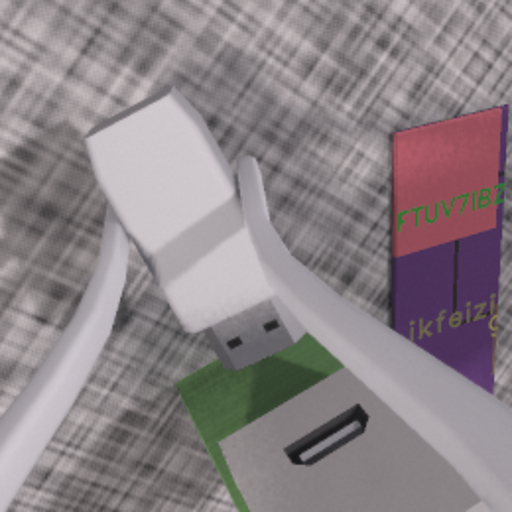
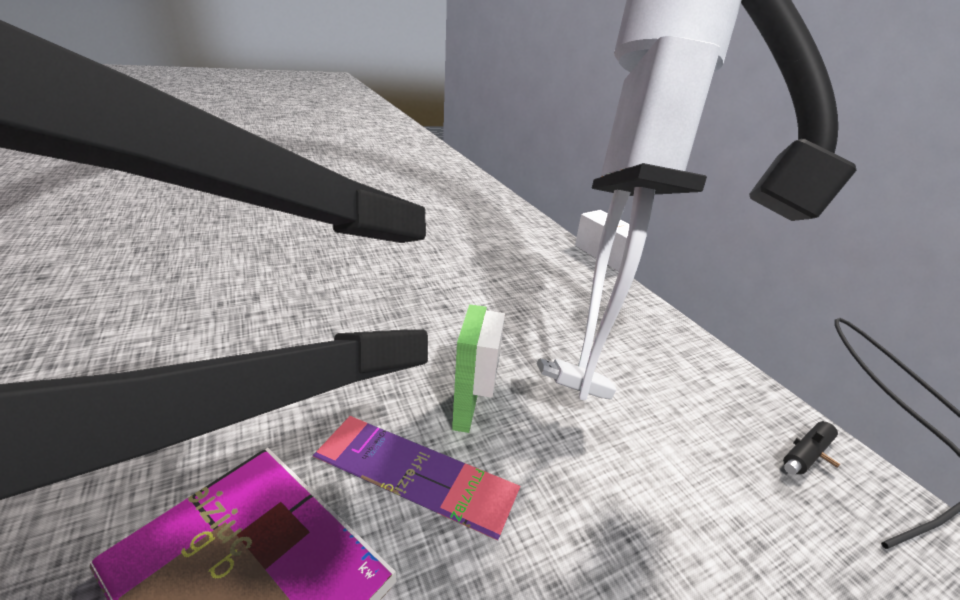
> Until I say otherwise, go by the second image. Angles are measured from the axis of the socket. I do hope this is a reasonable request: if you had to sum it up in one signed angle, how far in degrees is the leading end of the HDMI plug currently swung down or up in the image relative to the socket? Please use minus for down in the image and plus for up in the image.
+10°
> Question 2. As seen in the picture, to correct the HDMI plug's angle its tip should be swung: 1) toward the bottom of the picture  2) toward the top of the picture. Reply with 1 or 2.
1
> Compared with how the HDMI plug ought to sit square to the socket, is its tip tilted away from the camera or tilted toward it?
Toward it
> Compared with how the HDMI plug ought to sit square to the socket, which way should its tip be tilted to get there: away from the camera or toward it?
Away from the camera
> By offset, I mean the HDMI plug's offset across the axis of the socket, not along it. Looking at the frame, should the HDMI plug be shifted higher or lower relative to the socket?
Lower
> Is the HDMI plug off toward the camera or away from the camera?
away from the camera
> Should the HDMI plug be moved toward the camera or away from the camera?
toward the camera
